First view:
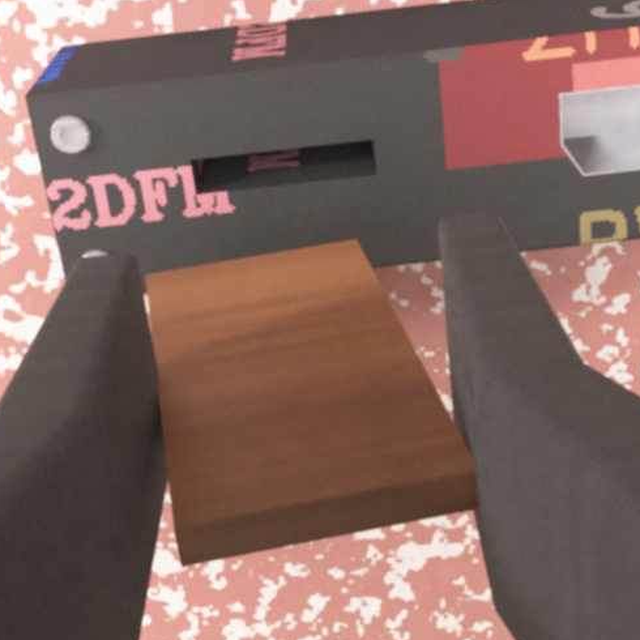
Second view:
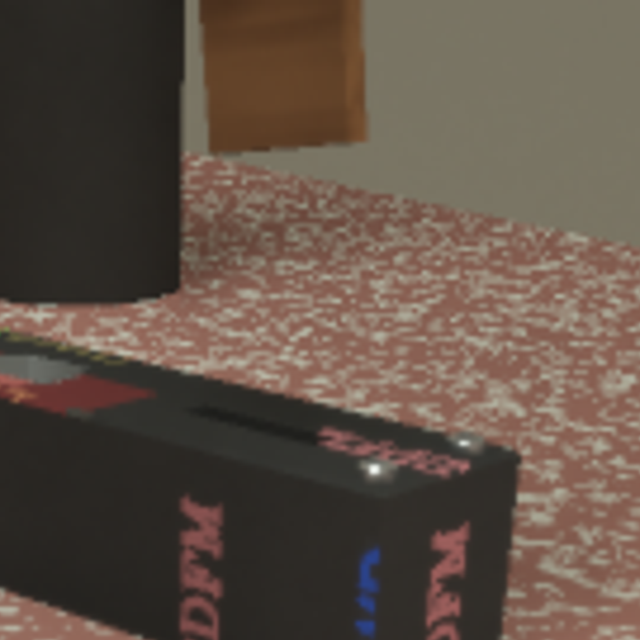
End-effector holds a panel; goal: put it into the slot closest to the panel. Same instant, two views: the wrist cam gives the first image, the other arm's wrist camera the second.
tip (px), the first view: (253, 271)
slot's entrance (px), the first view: (284, 167)
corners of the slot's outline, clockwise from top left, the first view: (190, 159), (373, 139), (377, 174), (195, 194)
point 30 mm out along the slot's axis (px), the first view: (280, 248)
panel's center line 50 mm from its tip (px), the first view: (329, 514)
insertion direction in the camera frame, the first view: [-0.03, -0.43, 0.90]
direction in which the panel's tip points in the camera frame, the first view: [-0.18, -0.42, 0.89]
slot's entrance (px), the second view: (258, 425)
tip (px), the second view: (286, 148)
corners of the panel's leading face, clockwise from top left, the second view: (209, 155), (228, 153), (367, 141), (348, 143)
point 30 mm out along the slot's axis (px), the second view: (266, 192)
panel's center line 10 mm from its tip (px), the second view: (281, 62)
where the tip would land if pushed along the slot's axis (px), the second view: (275, 428)
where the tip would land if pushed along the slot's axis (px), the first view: (262, 171)
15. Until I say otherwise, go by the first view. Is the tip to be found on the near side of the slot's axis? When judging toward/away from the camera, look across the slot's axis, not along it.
no
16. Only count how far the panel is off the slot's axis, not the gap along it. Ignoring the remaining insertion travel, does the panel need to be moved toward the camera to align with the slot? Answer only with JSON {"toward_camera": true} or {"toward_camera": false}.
{"toward_camera": true}
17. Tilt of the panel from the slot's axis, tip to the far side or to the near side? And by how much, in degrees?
far side, 0.9 degrees
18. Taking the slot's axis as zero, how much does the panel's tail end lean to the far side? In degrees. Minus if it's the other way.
-0.9
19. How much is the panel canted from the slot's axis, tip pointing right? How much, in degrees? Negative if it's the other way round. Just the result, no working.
-8.7
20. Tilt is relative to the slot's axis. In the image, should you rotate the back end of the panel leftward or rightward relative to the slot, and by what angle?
Leftward, 8.7°
